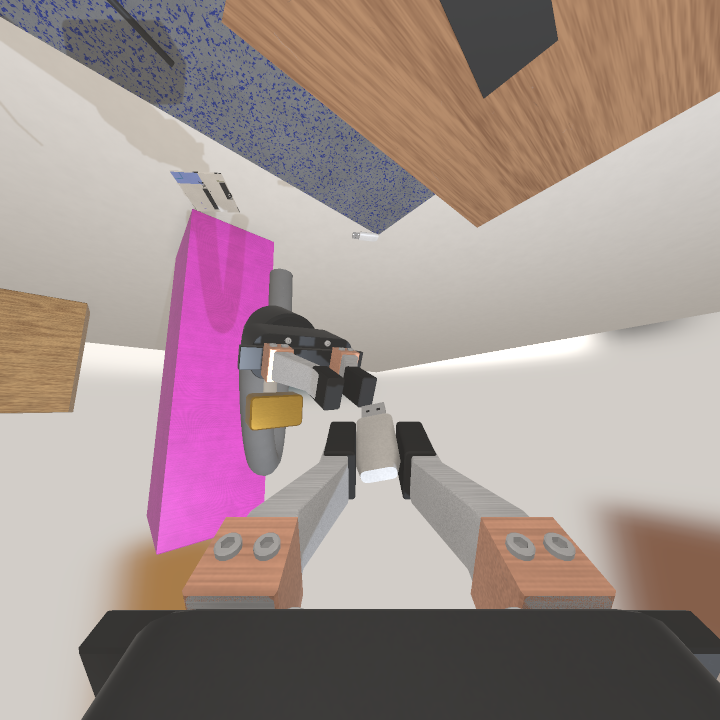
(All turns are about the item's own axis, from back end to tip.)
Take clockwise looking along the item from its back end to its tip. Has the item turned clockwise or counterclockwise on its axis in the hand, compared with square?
Counterclockwise
